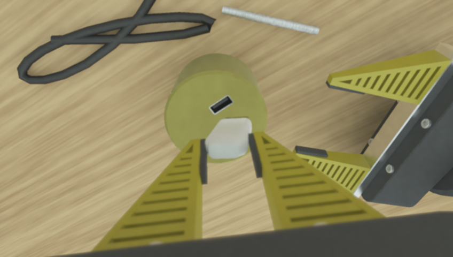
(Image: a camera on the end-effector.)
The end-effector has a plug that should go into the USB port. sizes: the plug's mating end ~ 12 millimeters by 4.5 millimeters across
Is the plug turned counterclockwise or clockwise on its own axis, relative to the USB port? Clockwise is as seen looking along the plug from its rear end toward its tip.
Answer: Clockwise
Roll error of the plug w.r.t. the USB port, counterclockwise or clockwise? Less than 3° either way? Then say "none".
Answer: Clockwise
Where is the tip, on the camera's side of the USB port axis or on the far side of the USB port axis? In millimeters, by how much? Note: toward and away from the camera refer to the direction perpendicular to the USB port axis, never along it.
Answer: 4.9 mm to the far side
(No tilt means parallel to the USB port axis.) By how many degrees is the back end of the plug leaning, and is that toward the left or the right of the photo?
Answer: 9°, toward the left.
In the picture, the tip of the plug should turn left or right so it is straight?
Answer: left
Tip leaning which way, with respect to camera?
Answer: Away from the camera.
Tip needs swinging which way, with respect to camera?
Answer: Toward the camera.
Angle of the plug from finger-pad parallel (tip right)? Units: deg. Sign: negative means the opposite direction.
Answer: +10
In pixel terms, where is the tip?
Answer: (237, 120)
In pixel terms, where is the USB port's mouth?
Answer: (221, 104)
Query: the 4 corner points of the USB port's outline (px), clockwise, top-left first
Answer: (209, 107), (228, 95), (233, 102), (214, 114)
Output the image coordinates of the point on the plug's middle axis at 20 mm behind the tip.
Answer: (232, 131)
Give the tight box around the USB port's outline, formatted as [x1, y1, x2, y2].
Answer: [209, 95, 233, 114]
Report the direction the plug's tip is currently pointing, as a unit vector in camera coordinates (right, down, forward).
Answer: [0.15, -0.26, 0.95]
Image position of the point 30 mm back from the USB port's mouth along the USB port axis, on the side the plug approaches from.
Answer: (221, 131)
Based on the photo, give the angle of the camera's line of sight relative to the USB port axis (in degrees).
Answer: 23
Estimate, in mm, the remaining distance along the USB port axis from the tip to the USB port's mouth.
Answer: 10.5 mm
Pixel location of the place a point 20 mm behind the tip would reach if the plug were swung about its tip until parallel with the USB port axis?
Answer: (239, 140)
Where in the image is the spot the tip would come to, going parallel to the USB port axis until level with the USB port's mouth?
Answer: (236, 112)
